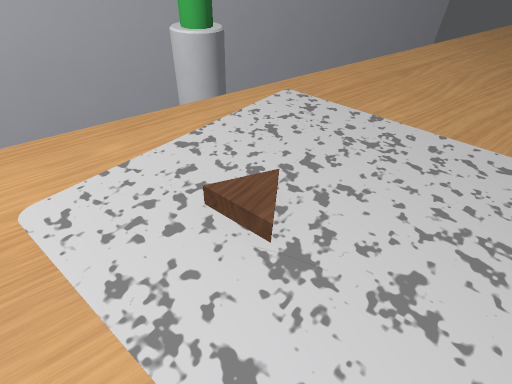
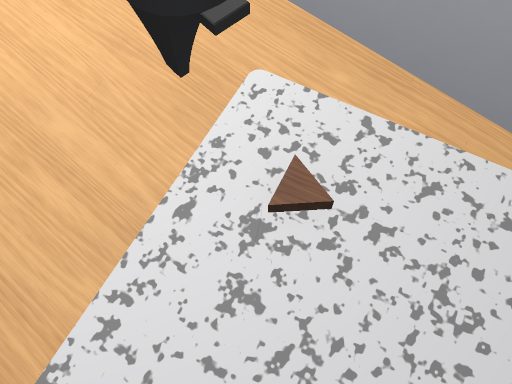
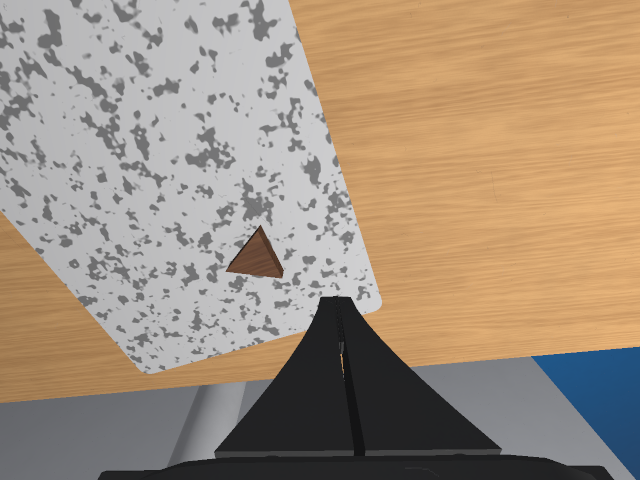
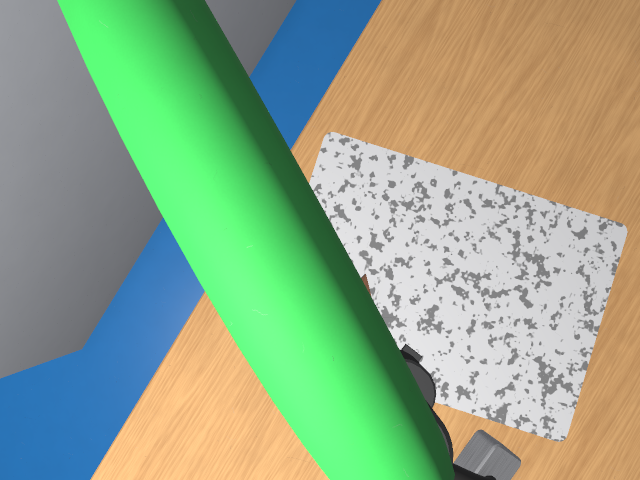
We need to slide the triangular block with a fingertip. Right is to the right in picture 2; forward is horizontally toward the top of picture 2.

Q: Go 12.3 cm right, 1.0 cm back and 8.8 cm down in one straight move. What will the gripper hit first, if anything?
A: Nothing
